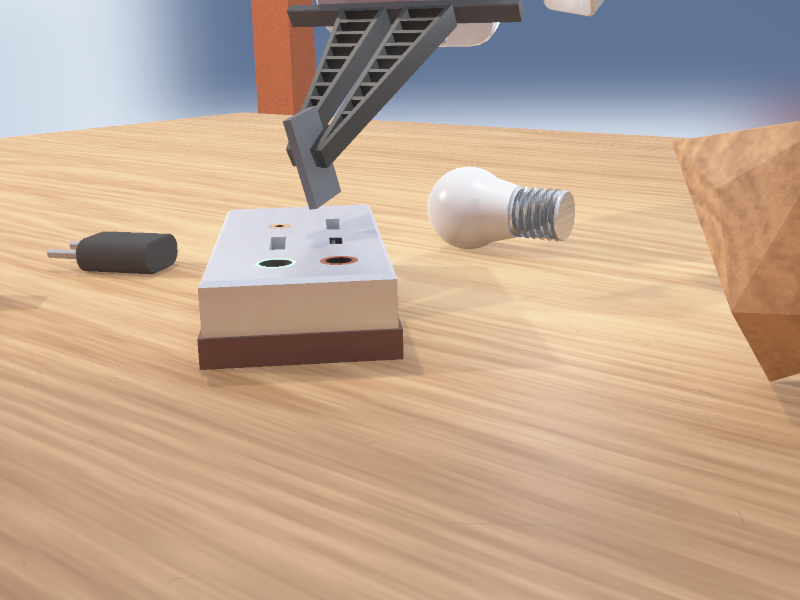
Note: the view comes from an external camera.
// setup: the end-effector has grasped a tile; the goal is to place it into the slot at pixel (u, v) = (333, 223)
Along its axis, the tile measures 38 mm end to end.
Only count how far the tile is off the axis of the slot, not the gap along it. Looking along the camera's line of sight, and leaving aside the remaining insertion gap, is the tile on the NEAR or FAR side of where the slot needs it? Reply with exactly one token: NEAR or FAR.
NEAR
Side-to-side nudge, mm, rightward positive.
3 mm
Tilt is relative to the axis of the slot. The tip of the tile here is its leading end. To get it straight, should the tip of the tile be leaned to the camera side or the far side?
Lean it 4° to the camera side.
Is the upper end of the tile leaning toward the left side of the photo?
Yes
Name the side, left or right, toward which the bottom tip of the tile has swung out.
right
